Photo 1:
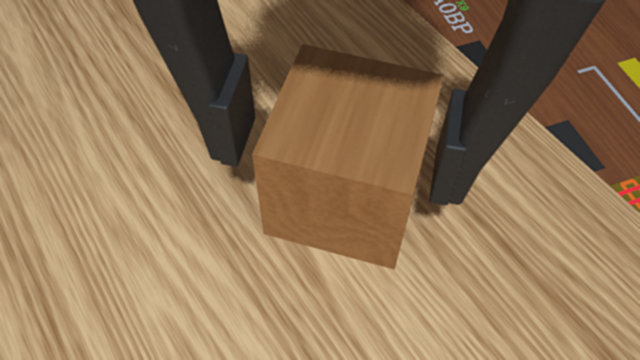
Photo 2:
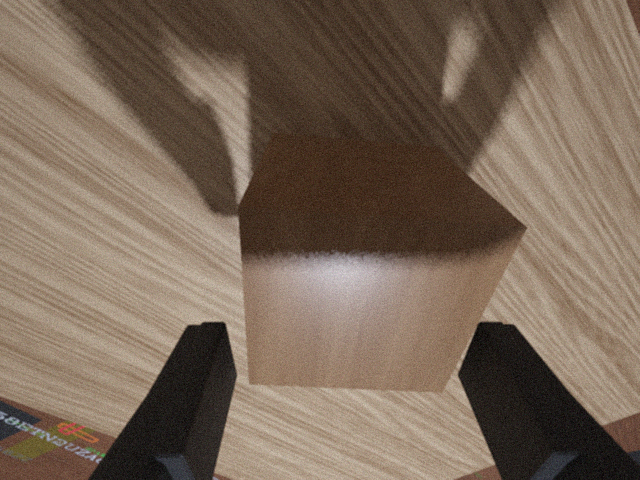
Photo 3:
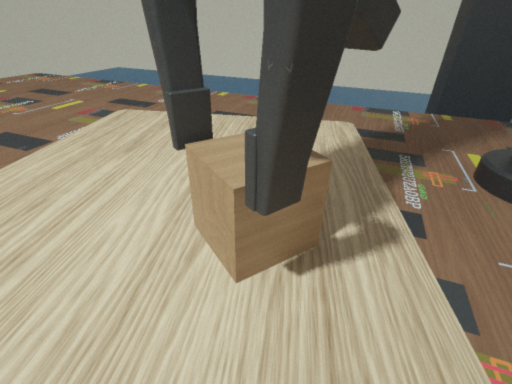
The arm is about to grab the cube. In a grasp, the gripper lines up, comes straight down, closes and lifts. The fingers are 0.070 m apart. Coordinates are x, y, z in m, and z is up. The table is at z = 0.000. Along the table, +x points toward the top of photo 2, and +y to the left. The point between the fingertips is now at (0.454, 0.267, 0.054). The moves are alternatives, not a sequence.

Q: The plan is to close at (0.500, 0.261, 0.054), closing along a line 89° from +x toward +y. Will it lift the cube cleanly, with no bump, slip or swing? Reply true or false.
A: true

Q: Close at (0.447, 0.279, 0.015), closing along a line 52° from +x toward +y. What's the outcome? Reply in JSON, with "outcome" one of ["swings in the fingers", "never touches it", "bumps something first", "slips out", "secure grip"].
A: {"outcome": "slips out"}

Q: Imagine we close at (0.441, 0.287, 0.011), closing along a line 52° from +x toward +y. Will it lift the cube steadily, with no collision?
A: No
